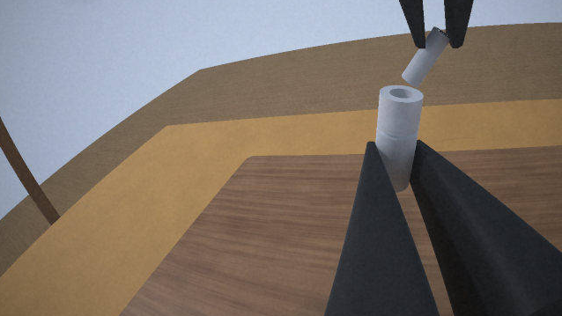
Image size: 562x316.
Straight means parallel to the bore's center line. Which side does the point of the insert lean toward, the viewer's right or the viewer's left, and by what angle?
The viewer's left, 28.1°

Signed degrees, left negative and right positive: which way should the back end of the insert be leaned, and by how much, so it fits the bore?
-28.1°
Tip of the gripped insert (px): (409, 80)
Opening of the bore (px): (401, 93)
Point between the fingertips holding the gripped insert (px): (436, 43)
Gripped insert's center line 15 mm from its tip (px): (436, 41)
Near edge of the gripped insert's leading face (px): (409, 84)
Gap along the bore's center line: 4.3 mm
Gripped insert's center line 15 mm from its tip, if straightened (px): (413, 33)
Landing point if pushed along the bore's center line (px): (408, 93)
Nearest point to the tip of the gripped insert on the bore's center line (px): (402, 80)
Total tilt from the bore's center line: 28.2°
